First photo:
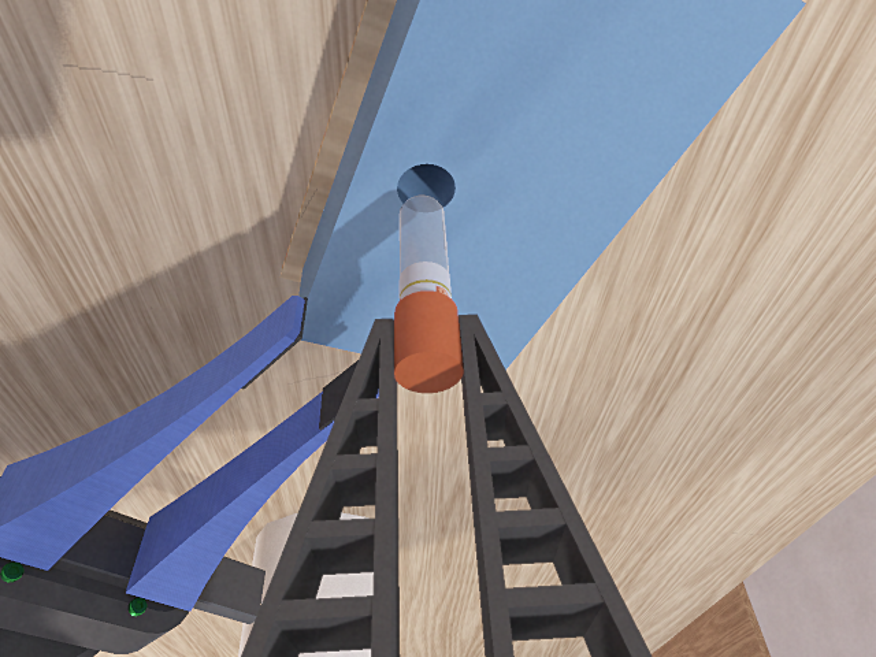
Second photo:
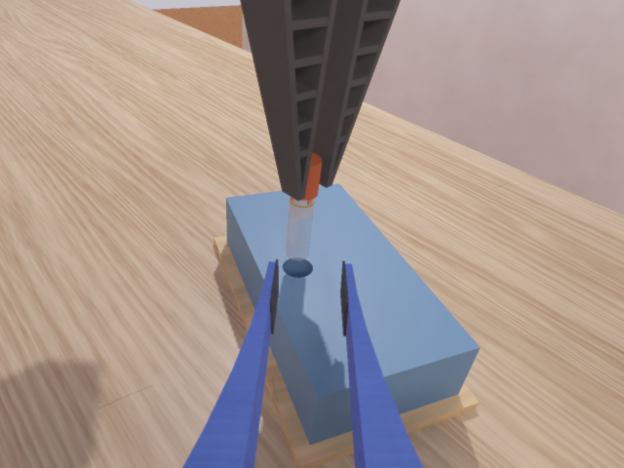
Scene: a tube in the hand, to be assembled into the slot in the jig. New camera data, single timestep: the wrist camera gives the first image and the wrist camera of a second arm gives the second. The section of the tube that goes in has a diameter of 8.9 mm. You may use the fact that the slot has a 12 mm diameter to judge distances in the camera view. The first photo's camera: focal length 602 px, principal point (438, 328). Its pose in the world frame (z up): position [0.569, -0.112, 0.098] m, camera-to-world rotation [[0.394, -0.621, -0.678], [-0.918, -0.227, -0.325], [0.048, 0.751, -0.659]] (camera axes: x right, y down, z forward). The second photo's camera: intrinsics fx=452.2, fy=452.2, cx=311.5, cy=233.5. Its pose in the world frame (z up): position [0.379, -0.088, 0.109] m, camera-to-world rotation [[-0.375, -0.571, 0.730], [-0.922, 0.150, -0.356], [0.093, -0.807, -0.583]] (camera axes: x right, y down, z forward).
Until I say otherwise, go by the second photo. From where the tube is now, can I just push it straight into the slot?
Yes. It's lined up and straight, so push it straight in.
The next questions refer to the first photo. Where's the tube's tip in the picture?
(421, 211)
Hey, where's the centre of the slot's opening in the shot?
(426, 189)
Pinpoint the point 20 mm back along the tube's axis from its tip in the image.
(424, 282)
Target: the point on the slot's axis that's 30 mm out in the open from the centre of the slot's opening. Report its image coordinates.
(432, 293)
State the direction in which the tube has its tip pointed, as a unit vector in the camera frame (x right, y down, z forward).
[-0.05, -0.75, 0.66]
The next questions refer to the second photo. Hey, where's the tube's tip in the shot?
(297, 254)
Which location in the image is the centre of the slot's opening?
(297, 267)
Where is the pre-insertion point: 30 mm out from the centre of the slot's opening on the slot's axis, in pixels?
(304, 202)
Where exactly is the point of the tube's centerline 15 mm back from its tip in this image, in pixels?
(300, 221)
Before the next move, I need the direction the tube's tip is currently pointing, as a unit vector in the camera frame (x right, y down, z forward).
[-0.09, 0.81, 0.58]
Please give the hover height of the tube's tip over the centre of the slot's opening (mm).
7.2 mm
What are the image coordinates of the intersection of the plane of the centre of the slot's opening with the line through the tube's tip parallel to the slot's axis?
(295, 268)
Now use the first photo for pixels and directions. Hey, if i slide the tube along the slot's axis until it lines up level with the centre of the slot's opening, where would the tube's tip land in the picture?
(420, 189)
